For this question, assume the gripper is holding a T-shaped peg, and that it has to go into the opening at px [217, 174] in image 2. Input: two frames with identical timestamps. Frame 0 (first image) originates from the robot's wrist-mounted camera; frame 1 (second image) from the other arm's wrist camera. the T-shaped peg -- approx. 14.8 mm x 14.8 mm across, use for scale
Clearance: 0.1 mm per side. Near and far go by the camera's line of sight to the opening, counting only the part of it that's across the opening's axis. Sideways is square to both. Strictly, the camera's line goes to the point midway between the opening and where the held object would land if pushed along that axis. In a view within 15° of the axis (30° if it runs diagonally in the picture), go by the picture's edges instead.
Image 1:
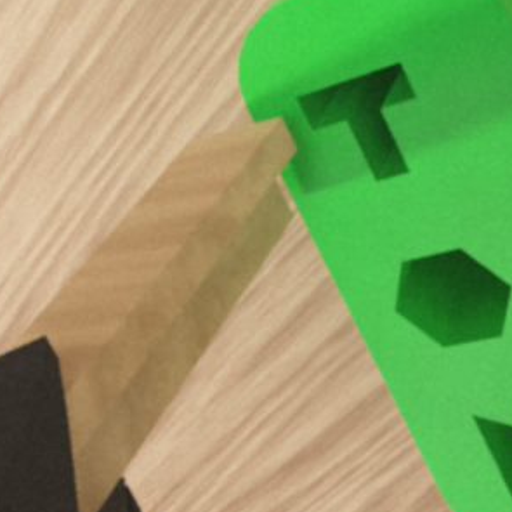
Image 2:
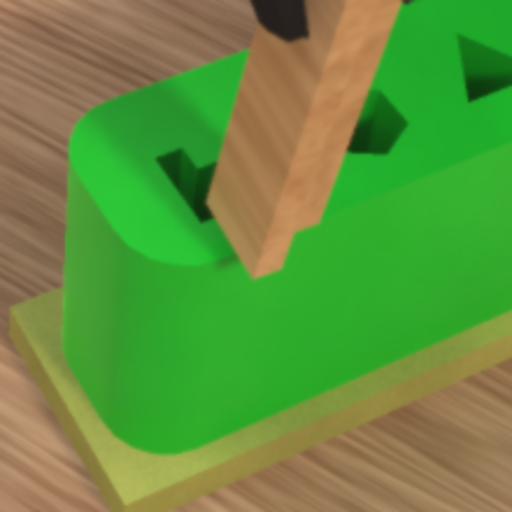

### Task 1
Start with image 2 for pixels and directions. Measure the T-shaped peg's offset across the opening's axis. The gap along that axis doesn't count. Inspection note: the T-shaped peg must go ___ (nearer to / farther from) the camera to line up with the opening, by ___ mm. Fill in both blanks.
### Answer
Farther from, 12.5 mm
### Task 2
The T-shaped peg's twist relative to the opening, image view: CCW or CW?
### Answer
CW
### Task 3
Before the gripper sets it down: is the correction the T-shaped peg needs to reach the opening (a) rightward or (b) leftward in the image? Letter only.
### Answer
b
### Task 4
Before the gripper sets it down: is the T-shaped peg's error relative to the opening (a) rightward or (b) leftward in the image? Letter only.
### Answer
a
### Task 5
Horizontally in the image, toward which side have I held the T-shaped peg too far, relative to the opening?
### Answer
The right.
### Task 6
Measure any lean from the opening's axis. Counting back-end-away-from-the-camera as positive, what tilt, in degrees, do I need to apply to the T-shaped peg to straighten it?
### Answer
4.3 degrees
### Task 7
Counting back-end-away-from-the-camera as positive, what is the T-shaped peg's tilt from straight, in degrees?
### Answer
-4.3 degrees
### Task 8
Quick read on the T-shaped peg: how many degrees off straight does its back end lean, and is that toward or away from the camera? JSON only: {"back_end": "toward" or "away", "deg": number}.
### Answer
{"back_end": "toward", "deg": 4.3}
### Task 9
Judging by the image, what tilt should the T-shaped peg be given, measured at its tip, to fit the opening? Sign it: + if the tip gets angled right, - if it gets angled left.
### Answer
5.3°
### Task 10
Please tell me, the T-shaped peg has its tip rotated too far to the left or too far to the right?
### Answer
Too far to the left.
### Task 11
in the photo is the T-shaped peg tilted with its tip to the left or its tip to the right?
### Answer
left
